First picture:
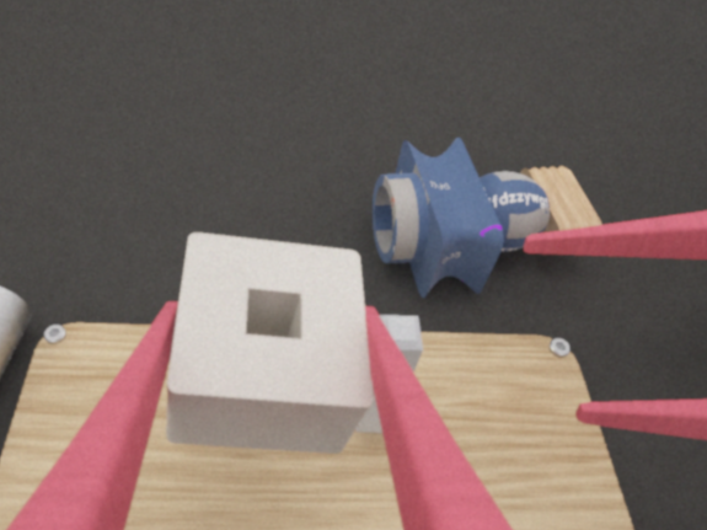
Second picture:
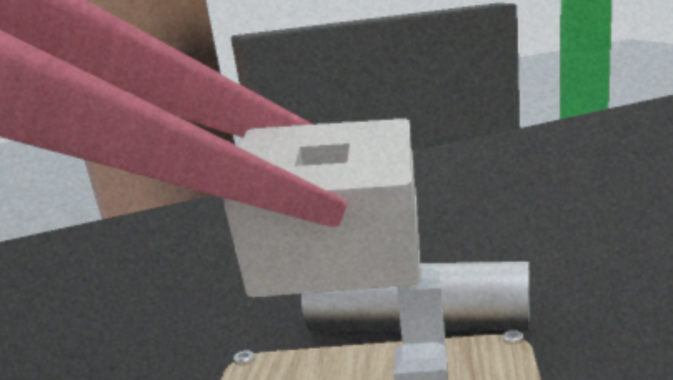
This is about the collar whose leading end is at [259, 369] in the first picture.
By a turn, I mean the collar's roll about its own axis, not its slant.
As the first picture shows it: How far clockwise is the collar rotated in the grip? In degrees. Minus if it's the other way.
0
